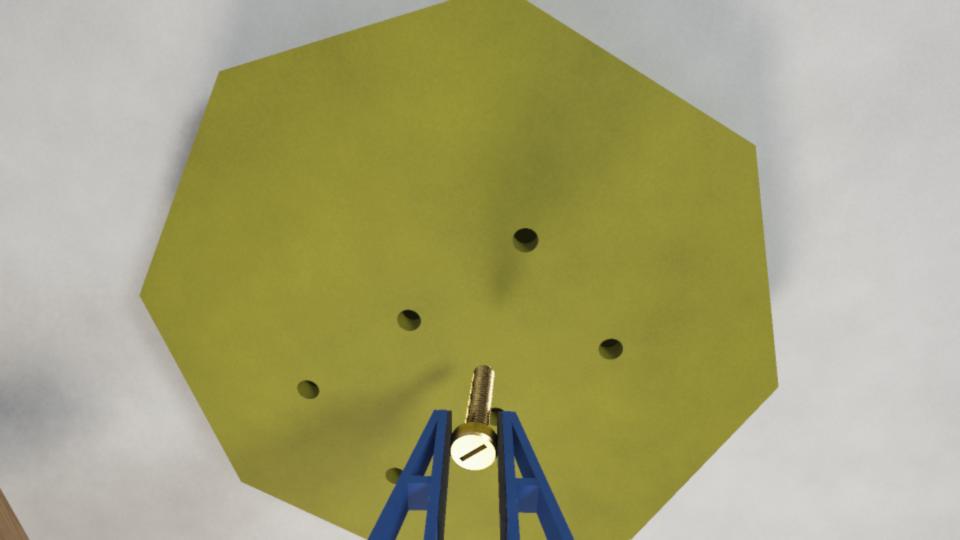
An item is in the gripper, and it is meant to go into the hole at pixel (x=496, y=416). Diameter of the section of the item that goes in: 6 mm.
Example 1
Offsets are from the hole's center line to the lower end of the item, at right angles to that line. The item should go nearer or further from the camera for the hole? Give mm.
Further, 26.4 mm.

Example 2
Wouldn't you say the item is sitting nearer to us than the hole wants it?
Yes

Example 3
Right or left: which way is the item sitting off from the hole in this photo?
left

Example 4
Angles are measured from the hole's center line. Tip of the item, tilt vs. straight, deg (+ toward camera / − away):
2°
